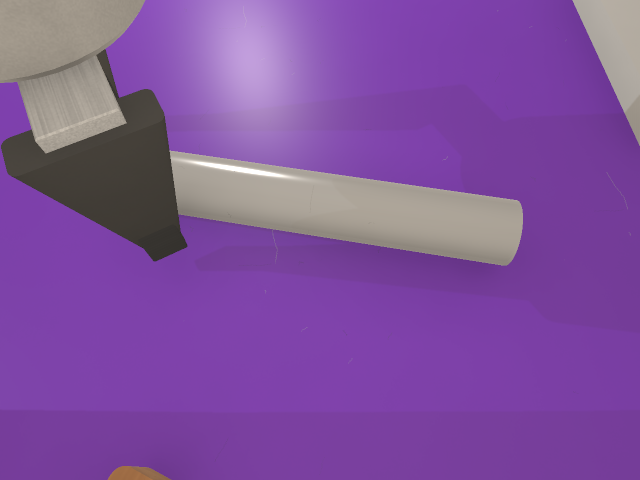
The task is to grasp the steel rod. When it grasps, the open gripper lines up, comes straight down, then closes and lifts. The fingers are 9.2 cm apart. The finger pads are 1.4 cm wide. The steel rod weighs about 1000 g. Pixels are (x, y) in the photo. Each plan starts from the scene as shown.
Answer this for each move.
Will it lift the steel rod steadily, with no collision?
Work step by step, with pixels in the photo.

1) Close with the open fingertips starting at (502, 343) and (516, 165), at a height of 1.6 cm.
Way in: clear.
The fingers overlap it by 1.4 cm from their tips.
Width at the pads: 2.9 cm
Once gripped, the pads press on it about 10° from head-on.
Weight: about 1000 g
Center of mass: (312, 203), 9.0 cm horizontally from the middle of where it's gripped
That's more twist than the pads can resist.
Answer: No.

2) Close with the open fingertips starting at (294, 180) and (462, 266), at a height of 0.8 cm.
Way in: a finger hits the steel rod at (280, 167).
Answer: No.
